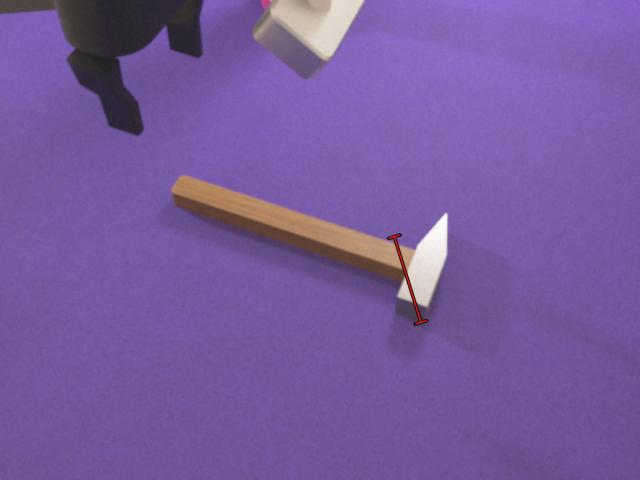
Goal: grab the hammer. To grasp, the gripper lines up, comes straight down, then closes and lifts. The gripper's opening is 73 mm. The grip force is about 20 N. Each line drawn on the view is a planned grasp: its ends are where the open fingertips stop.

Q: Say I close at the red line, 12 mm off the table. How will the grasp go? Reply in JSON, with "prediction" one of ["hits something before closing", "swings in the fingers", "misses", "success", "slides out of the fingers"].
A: {"prediction": "success"}
